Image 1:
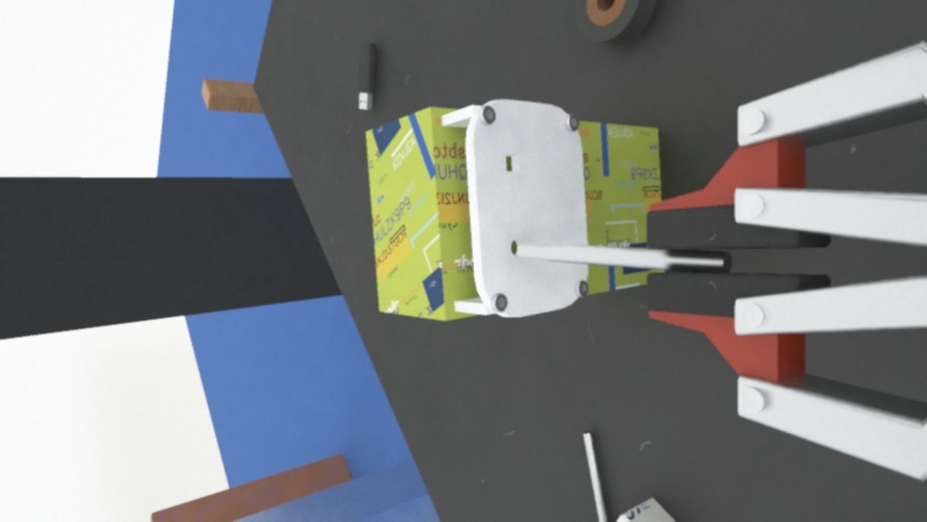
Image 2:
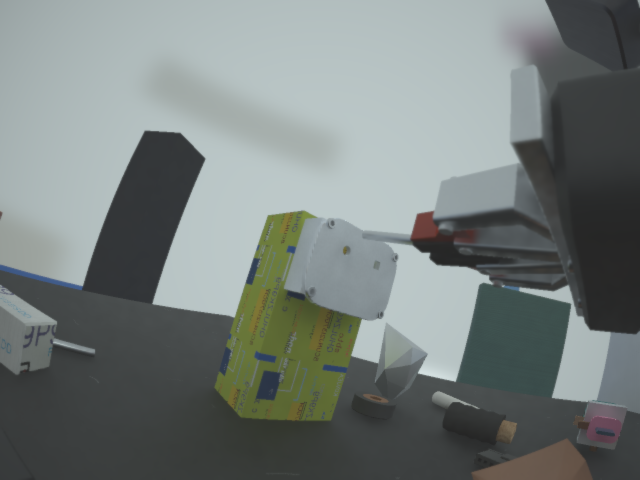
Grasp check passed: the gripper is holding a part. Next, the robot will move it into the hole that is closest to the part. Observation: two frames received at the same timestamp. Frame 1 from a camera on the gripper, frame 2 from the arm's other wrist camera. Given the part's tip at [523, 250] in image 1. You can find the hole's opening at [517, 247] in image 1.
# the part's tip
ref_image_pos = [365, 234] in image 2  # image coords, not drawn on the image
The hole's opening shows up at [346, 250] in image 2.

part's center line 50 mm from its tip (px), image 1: [708, 262]
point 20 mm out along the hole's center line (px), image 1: [568, 246]
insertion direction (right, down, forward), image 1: [-0.61, 0.00, 0.80]
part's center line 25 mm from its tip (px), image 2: [401, 238]
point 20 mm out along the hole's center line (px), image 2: [374, 251]
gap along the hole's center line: 11.3 mm
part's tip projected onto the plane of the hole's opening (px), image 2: [350, 235]
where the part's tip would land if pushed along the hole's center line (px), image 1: [495, 251]
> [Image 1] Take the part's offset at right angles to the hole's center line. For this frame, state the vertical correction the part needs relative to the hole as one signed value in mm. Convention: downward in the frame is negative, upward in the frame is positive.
+1.0 mm
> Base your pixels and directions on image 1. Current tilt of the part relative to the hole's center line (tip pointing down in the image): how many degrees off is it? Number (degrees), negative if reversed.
-3.6
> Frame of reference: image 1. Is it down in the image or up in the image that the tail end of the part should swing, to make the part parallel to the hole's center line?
up
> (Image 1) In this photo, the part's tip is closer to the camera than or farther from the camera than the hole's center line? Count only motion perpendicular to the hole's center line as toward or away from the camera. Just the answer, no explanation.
closer
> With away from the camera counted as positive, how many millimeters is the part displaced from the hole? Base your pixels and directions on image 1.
-8.5 mm
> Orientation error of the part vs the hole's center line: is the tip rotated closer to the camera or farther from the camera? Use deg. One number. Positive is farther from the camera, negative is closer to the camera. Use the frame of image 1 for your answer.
-6.8
